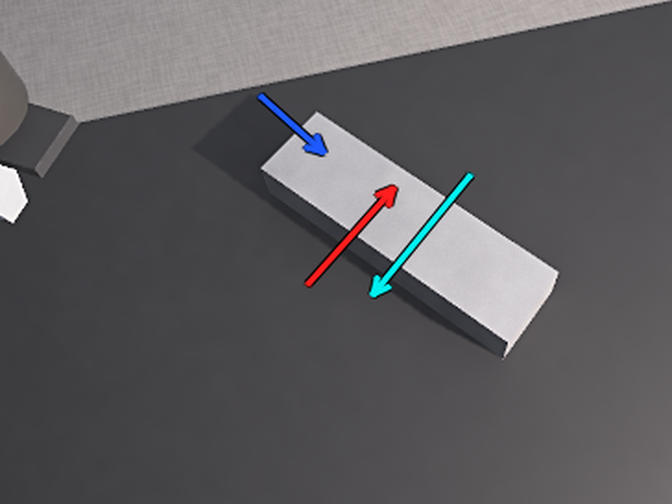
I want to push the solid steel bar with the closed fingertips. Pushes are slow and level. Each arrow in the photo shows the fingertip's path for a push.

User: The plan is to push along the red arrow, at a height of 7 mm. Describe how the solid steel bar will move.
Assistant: It slides, and turns clockwise by about 30° (seen from above).
